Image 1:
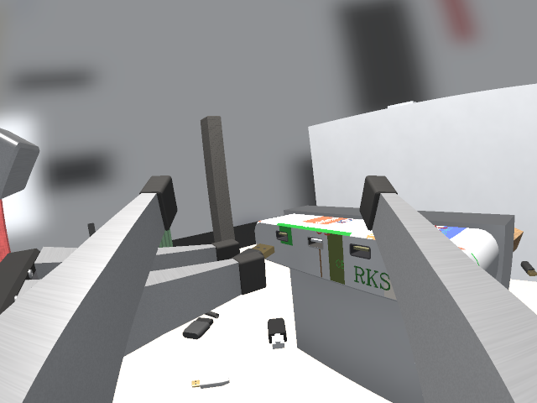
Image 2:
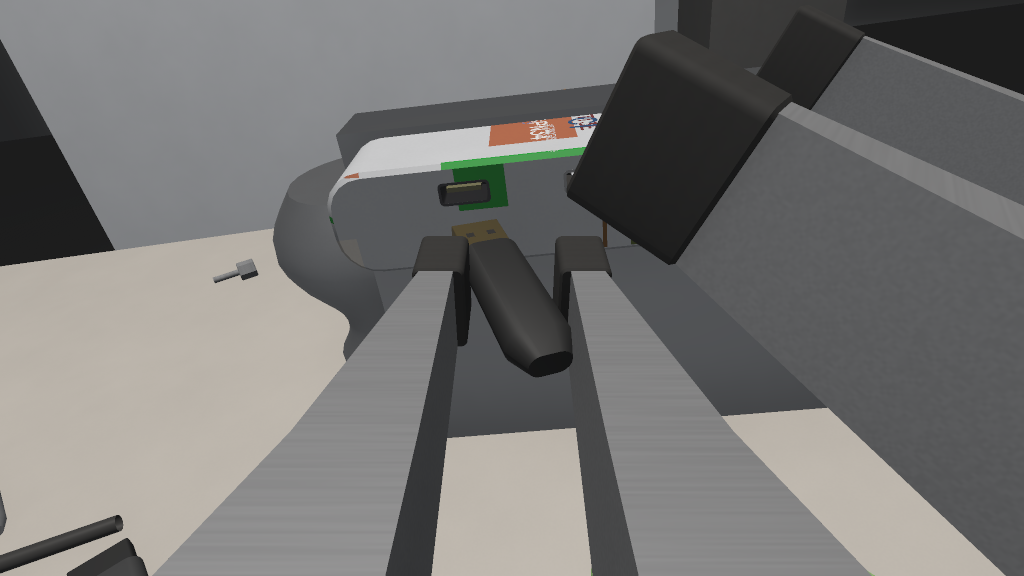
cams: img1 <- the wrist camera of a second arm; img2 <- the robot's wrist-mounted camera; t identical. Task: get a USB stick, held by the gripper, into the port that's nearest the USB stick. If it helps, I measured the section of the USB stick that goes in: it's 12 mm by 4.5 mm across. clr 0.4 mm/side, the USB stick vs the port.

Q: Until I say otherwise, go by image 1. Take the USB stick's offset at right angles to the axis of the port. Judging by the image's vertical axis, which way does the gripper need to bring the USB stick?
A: Up

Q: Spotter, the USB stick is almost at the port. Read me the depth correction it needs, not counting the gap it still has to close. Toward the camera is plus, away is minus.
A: -1.6 mm

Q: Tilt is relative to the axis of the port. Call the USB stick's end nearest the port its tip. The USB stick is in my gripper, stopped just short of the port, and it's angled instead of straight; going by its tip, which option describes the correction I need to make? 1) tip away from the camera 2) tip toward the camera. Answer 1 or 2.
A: 2

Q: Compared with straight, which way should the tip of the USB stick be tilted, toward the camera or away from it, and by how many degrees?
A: Toward the camera, 16°

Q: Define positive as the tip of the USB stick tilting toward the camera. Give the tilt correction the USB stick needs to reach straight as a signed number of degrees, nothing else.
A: 16

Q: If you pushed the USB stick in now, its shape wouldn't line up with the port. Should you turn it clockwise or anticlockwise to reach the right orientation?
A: Turn it anticlockwise.

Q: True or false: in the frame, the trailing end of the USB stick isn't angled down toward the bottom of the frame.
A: False

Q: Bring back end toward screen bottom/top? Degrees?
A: Toward screen top, 12°
